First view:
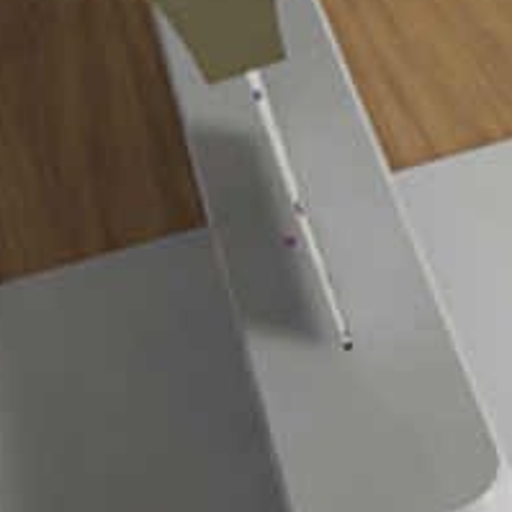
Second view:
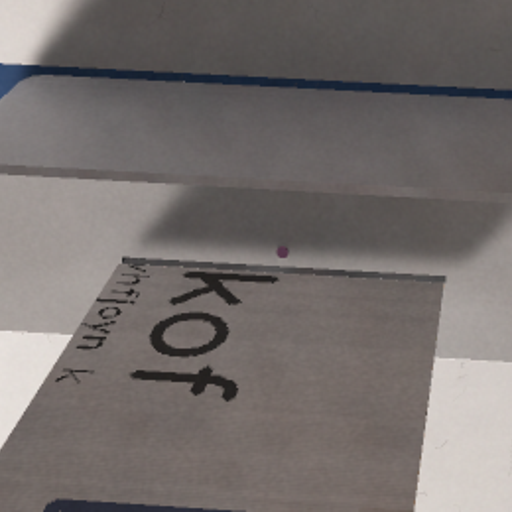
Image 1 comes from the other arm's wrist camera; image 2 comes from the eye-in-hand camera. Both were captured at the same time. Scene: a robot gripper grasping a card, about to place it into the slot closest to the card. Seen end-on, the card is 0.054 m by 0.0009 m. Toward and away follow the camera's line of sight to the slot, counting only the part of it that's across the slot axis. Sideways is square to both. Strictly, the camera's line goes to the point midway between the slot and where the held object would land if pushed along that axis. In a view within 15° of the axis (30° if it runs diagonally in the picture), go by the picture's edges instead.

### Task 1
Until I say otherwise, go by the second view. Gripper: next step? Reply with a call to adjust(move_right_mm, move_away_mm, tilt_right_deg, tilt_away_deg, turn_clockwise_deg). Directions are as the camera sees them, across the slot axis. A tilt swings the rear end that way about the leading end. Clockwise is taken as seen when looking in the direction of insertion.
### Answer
adjust(0.1, 0.0, 0, 1, 0)
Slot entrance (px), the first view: [311, 236]
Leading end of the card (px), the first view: [309, 230]
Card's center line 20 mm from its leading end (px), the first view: [278, 143]
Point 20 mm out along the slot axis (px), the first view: [281, 148]
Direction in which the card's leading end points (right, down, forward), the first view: [0.21, 0.75, 0.63]
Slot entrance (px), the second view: [283, 269]
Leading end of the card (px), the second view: [280, 274]
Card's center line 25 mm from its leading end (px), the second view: [242, 374]
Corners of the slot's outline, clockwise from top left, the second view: [127, 257], [440, 275], [439, 282], [128, 264]
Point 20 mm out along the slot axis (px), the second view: [254, 346]
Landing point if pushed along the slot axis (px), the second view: [282, 269]
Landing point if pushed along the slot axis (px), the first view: [311, 236]
